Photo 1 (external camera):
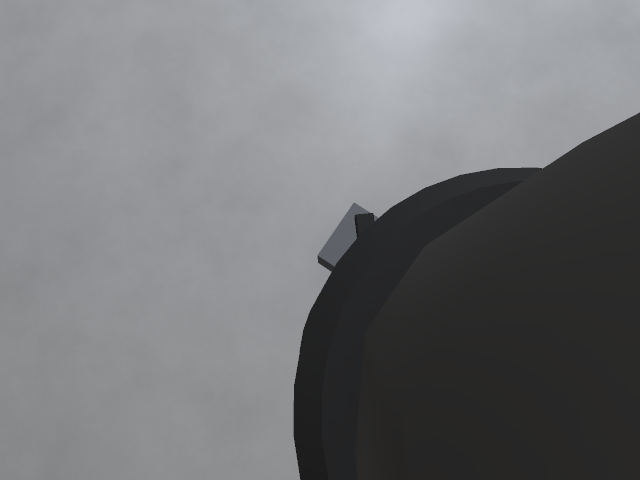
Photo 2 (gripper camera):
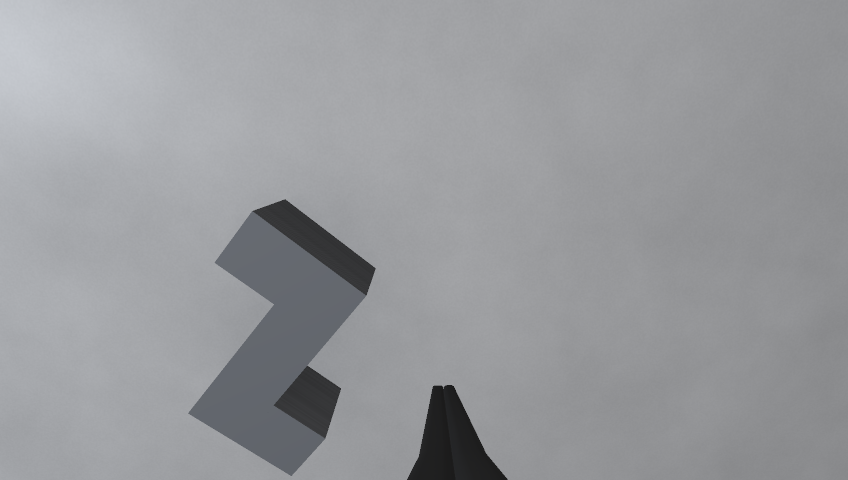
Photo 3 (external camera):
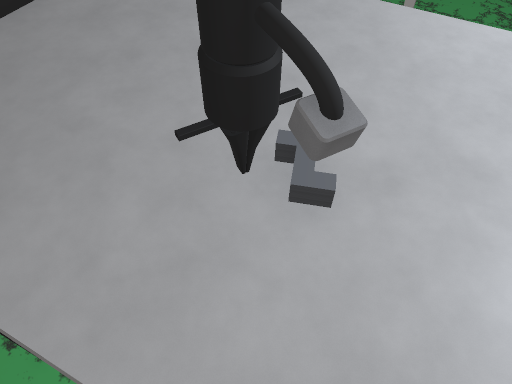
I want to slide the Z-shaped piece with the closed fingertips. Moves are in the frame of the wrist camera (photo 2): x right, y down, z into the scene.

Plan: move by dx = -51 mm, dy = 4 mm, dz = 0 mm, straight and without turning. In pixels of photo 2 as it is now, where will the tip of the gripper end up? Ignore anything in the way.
(304, 409)

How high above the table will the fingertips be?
15 mm

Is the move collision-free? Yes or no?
No
